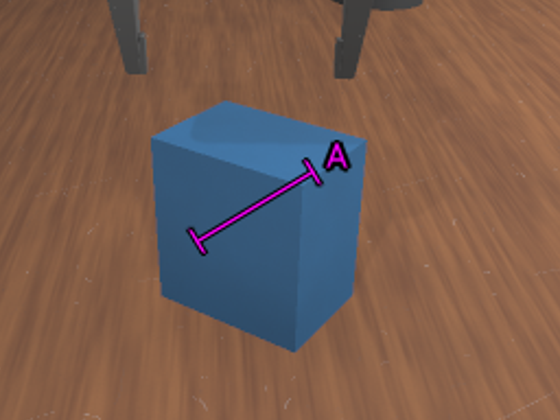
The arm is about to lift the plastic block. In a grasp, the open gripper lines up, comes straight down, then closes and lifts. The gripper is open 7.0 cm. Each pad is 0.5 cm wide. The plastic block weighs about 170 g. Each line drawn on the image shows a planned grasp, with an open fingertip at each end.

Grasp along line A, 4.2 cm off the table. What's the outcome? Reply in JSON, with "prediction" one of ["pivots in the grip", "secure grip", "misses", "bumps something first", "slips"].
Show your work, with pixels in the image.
Open fingertips: (197, 241) and (312, 172)
Way in: clear.
The fingers overlap it by 2.7 cm from their tips.
Width at the pads: 4.4 cm
Once gripped, the pads press on it head-on.
Weight: about 170 g
Center of mass: (258, 221), 0.2 cm horizontally from the middle of where it's gripped
The pads can hold that.
Answer: {"prediction": "secure grip"}
